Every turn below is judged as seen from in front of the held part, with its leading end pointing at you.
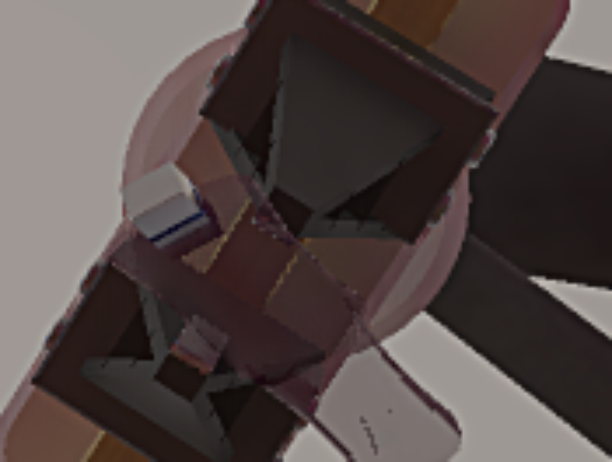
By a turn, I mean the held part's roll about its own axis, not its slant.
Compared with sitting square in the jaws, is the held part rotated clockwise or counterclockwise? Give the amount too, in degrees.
25.8° clockwise
